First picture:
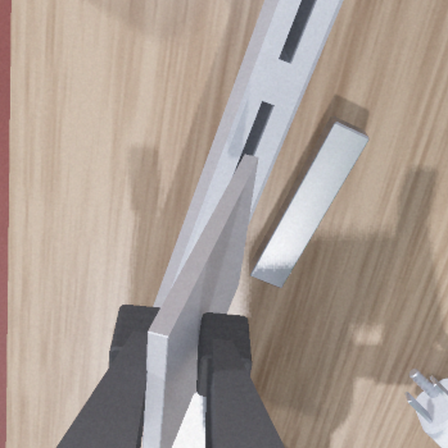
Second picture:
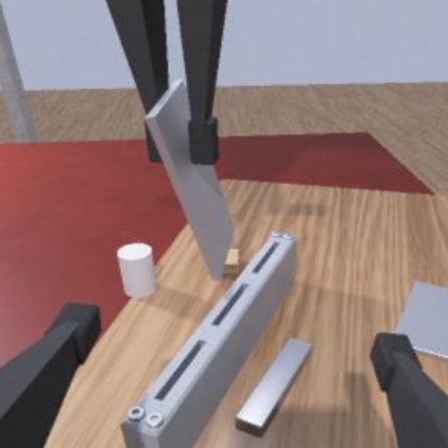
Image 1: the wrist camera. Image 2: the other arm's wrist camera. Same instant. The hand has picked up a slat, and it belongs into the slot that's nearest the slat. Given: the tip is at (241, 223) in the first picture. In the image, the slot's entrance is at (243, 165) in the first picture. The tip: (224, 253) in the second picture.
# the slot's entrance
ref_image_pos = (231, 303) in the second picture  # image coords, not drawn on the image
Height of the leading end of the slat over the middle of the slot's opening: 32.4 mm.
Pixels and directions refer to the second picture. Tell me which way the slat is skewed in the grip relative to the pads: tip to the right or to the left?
right
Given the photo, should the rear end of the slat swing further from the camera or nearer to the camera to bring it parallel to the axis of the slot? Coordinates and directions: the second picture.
further
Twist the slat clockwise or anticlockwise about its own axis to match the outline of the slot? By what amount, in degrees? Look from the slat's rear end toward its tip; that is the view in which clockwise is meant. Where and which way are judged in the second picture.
clockwise, 13 degrees
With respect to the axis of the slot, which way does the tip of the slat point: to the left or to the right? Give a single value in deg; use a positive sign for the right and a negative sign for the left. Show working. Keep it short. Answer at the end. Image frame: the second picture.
Tip at (224, 253)
50 mm back along its center line: (187, 156)
If it were straight, that would be at (220, 148)
The difference has a component of 32.4 px to the left
At about 2.41 px/mm, that's 32.4 / 2.41 = 13.4 mm
Its rear end leans asin(13.4 / 50) = 16° that way, so its tip points to the right
Answer: 16
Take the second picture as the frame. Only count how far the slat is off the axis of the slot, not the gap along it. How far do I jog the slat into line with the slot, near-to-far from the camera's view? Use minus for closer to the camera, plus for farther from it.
+4.7 mm
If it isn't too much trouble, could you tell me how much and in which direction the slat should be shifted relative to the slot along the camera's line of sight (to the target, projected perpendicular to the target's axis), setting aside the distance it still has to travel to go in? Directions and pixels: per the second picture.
4.7 mm away from the camera
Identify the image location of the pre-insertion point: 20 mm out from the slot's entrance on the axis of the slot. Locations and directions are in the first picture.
(246, 190)
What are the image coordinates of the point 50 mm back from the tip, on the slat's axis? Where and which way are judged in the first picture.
(189, 336)
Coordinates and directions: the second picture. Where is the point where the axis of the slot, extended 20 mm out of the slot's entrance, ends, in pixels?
(230, 270)
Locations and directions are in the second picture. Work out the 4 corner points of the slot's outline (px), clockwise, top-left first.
(242, 283), (249, 284), (218, 326), (210, 324)
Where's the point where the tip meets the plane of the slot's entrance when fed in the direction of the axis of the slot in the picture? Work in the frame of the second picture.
(227, 308)
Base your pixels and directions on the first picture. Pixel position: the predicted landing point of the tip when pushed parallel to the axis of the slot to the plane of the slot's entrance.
(237, 180)
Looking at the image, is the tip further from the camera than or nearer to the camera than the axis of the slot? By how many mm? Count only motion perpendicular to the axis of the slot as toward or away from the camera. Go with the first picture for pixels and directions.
further, 4.6 mm
